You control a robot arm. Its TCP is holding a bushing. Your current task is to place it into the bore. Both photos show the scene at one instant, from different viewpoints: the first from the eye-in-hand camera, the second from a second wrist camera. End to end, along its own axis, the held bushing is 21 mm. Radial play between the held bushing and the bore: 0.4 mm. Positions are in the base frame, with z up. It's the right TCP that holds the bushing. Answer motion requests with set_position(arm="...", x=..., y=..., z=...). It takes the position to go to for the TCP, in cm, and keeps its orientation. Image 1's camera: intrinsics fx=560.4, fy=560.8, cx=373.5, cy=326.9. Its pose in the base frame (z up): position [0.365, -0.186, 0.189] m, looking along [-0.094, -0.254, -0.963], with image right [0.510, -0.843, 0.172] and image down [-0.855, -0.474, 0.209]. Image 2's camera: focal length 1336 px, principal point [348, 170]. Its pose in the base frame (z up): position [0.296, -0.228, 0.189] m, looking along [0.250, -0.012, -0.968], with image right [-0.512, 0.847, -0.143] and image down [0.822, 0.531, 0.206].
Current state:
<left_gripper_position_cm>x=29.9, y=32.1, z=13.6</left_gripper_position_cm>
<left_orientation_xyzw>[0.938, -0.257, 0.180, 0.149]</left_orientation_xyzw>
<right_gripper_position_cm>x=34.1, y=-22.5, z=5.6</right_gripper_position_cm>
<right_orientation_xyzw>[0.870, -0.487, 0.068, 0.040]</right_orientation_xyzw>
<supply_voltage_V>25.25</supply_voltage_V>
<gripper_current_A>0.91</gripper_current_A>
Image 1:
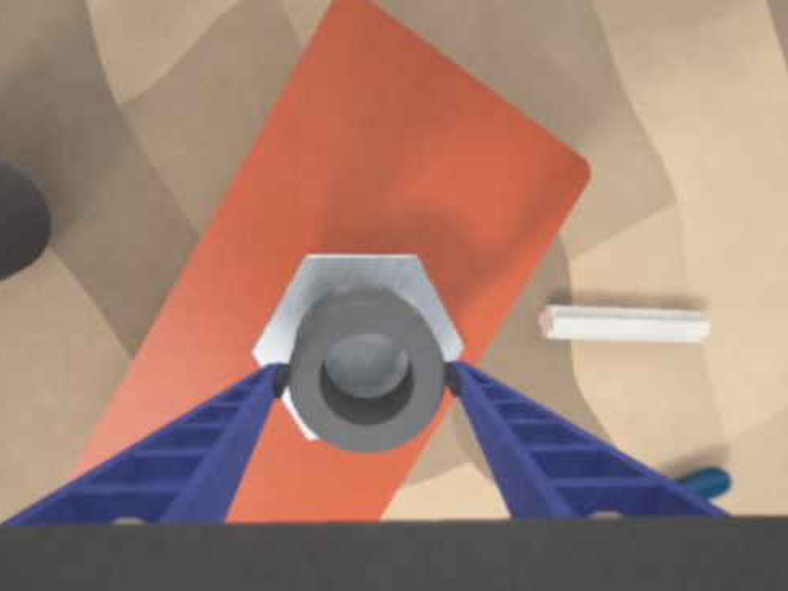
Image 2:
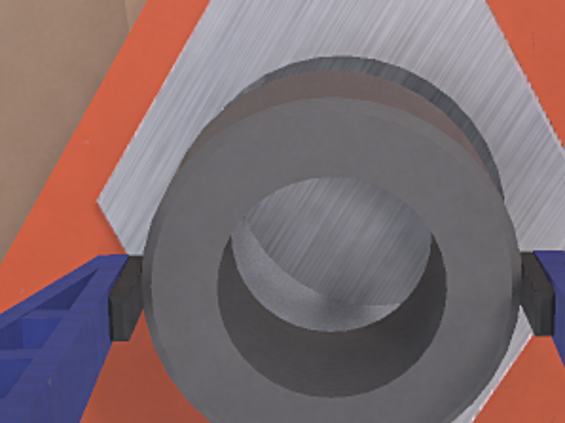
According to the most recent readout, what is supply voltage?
25.25 V
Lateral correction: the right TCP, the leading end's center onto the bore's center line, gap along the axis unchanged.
set_position(arm="right", x=34.1, y=-22.5, z=5.6)
